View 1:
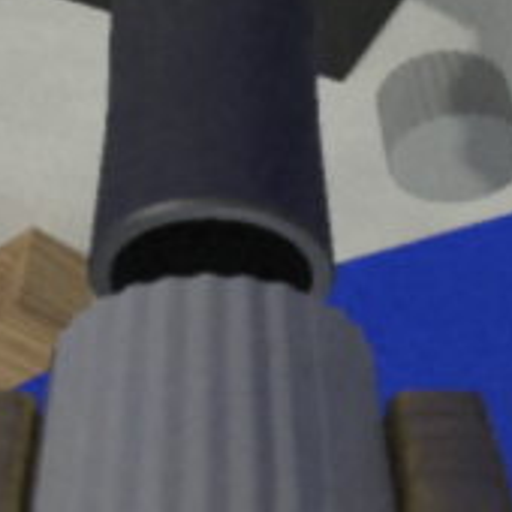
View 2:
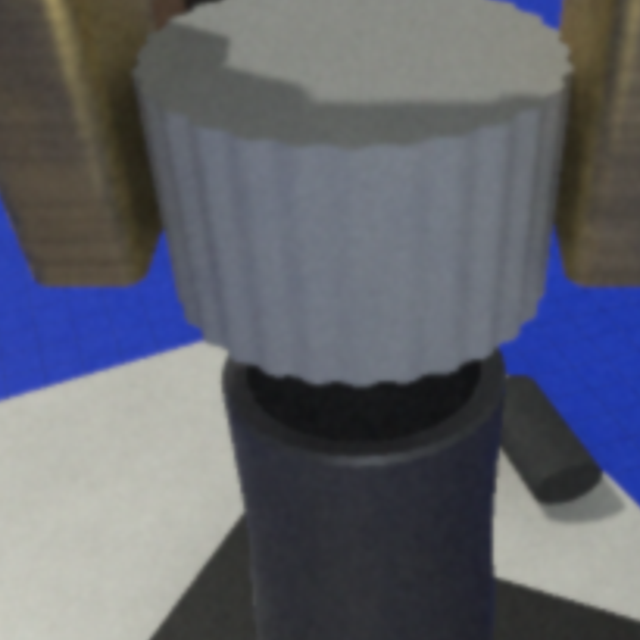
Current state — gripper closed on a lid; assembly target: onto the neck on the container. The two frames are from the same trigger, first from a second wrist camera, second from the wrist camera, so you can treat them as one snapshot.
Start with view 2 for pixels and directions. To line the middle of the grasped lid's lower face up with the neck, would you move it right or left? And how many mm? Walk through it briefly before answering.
Leading end at (361, 273), neck at (363, 364)
Gap along the axis ≈ 10.2 mm
Pushed straight on, it lands at (365, 361)
Its miss has a component of 1.7 px right
Scale that way ≈ 9.68 px/mm
Offset = 1.7 / 9.68 = 0.2 mm
Answer: left, 0.2 mm

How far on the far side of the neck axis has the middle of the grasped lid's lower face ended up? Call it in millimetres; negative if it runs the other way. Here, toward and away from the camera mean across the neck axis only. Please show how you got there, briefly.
View 2: leading end at (361, 273), neck at (363, 364)
View 1: leading end at (211, 368), neck at (211, 279)
Let g be the gap along the axis, d the offset away from view 2's camera, and s the offset to the right in view 2
s ≈ 0.2 mm
In view 2 it looks 8.5 mm out along the axis: 0.81 g + 0.59 d = 8.5
In view 1 it looks 8.5 mm out along the axis: 0.86 g - 0.51 d - 0.03 s = 8.5
Solving: g = 10.2 mm, d = 0.5 mm
Answer: 0.5

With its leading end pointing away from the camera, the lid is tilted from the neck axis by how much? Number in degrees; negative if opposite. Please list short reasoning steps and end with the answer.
If it were straight, the lid would be seen about 59° from end-on
It's seen about 59° from end-on
Its back end leans 59 - 59 = 0°
Answer: 0

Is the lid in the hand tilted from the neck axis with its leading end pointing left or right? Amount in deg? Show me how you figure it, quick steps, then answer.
Leading end at (361, 273)
10 mm back along its center line: (358, 170)
If it were straight, that would be at (357, 170)
The difference has a component of 1.0 px right
At about 11.45 px/mm, that's 1.0 / 11.45 = 0.1 mm
Its back end leans asin(0.1 / 10) = 1° that way, so its leading end points left
Answer: left, 1°
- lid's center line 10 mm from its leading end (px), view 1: (211, 476)
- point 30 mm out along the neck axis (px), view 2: (349, 52)
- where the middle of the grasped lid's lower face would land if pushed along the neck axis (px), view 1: (212, 277)
